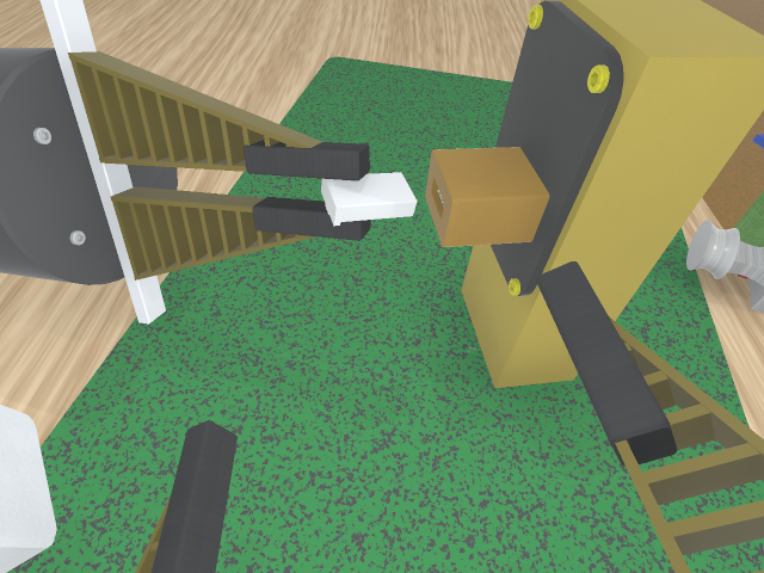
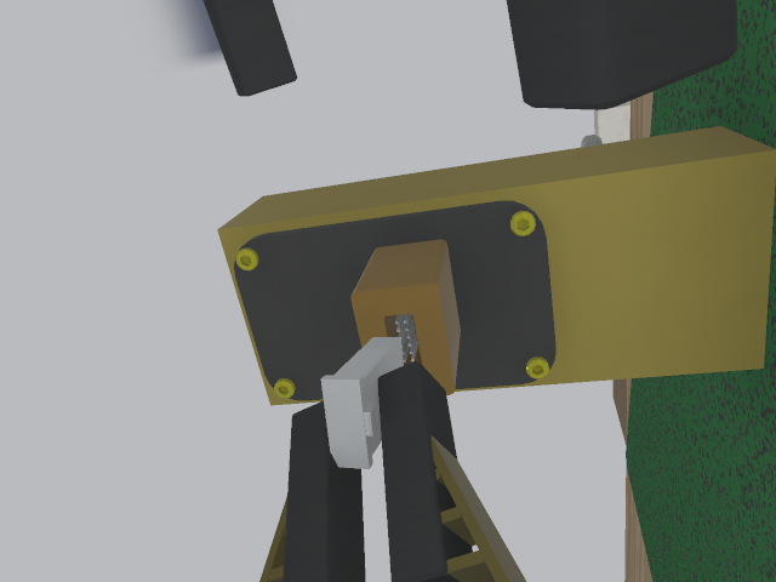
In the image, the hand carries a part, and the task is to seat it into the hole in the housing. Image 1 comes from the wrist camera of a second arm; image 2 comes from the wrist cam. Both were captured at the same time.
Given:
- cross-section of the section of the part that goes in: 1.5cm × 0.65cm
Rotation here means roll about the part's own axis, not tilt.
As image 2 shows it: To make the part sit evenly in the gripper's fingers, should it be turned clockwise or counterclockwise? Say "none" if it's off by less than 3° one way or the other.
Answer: Counterclockwise
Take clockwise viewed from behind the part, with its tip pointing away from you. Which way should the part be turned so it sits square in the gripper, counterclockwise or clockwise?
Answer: Counterclockwise
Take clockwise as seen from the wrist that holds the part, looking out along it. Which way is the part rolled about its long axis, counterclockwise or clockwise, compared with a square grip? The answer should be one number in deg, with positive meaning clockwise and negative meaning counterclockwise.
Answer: 23
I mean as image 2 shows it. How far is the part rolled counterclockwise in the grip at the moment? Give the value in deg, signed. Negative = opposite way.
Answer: -23
